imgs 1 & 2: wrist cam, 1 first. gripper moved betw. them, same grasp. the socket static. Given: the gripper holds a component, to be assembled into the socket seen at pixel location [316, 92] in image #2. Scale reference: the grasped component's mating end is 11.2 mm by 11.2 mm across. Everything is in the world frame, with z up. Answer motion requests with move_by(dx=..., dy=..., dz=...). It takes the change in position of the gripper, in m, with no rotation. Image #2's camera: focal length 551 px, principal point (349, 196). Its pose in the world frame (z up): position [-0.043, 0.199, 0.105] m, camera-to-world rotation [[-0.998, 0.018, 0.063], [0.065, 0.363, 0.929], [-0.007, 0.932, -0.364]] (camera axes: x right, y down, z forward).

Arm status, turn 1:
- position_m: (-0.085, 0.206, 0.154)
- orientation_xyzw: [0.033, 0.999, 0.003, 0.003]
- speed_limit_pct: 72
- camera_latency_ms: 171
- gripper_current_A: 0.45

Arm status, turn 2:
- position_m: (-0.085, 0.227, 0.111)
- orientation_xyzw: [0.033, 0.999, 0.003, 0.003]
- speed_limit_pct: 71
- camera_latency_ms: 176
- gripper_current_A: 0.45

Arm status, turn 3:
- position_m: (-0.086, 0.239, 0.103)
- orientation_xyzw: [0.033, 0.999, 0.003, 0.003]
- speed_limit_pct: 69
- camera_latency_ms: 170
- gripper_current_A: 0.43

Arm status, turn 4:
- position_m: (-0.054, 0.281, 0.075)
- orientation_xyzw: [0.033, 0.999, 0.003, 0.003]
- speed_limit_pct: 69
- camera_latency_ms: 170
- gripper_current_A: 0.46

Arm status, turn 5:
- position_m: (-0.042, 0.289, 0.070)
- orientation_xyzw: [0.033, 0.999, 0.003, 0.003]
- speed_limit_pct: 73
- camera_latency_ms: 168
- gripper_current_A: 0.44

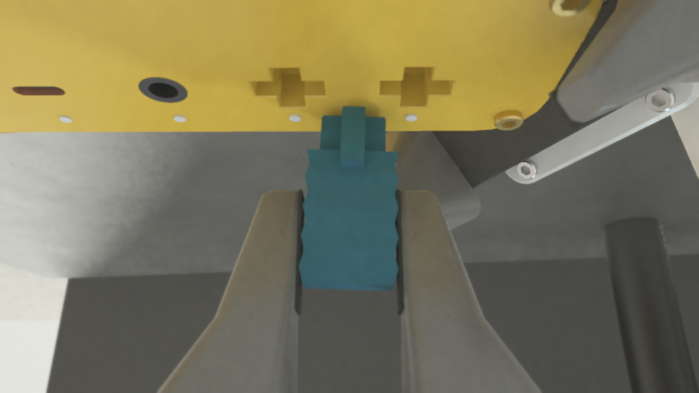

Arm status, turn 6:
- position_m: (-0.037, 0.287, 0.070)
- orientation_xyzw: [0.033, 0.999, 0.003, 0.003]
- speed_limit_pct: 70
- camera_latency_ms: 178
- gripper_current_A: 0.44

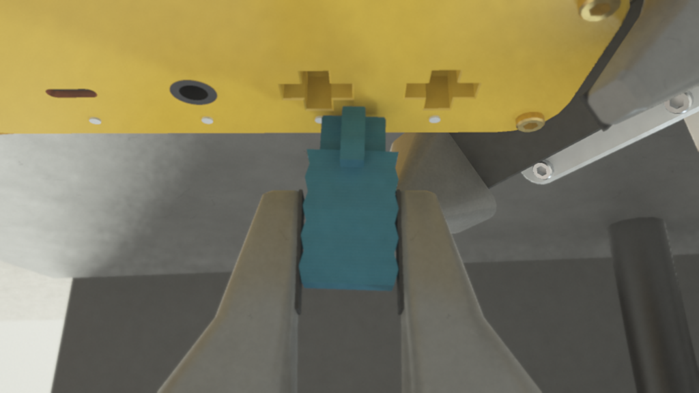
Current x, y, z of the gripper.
(-0.037, 0.287, 0.070)
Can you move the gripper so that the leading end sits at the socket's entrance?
move_by(dx=0.006, dy=-0.008, dz=-0.001)
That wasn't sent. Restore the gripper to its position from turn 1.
move_by(dx=-0.048, dy=-0.081, dz=0.084)
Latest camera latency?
178 ms
